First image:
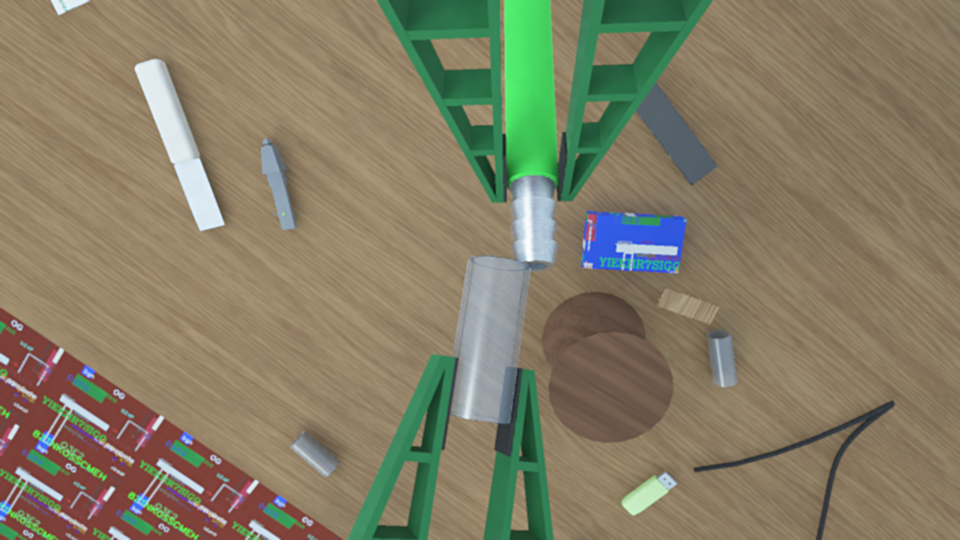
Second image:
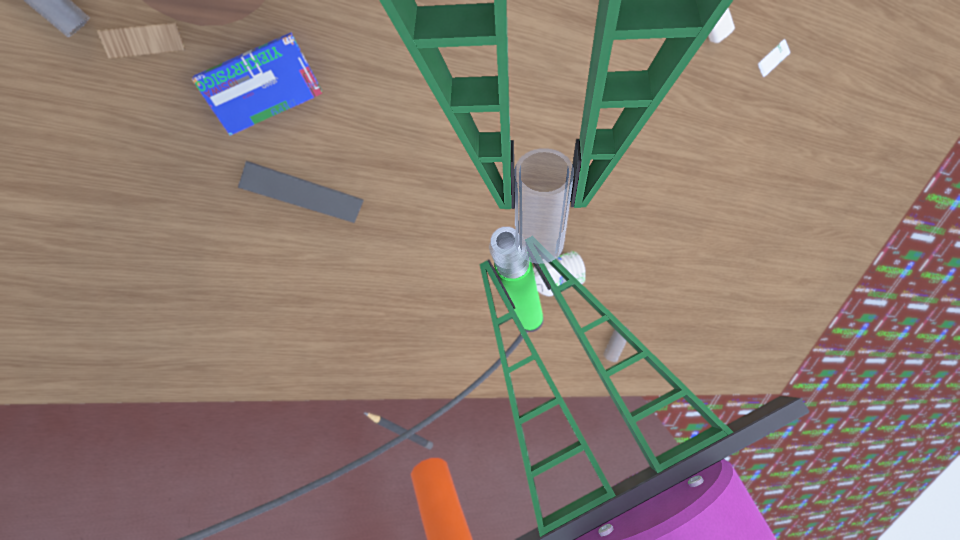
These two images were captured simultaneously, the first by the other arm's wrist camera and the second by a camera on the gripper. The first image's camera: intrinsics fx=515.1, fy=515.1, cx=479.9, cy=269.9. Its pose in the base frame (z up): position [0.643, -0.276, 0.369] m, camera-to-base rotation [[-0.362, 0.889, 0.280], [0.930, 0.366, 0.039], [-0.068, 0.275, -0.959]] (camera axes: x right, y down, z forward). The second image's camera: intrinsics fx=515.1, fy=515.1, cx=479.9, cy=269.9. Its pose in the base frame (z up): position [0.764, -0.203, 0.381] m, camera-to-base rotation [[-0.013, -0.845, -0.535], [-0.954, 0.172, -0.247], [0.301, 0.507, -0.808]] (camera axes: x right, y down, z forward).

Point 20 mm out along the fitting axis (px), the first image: [536, 338]
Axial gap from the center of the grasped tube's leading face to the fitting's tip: 1.6 mm
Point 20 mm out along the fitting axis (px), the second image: [498, 217]

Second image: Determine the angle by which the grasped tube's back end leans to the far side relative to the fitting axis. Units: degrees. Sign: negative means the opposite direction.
8

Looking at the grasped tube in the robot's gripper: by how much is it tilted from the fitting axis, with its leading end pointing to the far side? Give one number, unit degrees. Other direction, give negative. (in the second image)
-8
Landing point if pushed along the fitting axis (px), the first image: [499, 257]
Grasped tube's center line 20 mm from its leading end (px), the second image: [541, 210]
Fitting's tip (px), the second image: [505, 240]
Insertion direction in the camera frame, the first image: [0.01, -0.95, 0.31]
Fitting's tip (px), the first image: [534, 266]
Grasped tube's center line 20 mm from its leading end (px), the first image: [488, 340]
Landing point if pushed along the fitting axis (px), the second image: [539, 244]

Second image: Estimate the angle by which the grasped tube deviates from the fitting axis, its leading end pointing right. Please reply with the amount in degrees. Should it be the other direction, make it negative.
-7

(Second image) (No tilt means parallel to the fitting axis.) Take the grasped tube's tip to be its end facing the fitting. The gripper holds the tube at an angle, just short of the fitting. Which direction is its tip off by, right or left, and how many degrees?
Left, 7 degrees
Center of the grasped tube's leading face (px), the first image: [499, 263]

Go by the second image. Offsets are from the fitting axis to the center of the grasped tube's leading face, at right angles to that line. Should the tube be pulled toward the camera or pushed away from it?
pushed

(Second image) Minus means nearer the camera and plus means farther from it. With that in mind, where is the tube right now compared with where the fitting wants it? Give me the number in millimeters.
-4.4 mm
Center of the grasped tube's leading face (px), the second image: [539, 243]
